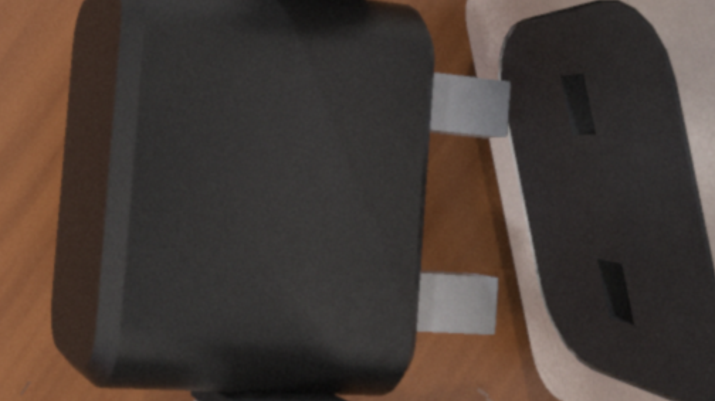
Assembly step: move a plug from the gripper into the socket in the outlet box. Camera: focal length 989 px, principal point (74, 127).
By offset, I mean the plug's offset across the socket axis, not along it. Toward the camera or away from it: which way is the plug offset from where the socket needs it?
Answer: Toward
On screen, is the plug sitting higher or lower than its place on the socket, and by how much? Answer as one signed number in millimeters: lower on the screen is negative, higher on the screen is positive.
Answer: +1.4 mm
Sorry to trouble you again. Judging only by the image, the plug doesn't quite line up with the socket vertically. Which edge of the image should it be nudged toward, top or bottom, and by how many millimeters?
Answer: Bottom, 1.4 mm
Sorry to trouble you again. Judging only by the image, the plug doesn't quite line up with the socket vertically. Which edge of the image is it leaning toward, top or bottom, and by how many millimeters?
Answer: Top, 1.4 mm
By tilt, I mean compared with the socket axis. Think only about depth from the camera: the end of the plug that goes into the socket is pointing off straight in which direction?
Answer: Away from the camera
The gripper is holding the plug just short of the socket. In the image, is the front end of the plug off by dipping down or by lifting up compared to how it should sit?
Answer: down
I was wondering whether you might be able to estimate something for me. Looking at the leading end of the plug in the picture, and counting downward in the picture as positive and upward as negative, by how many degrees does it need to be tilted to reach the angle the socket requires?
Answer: -14°
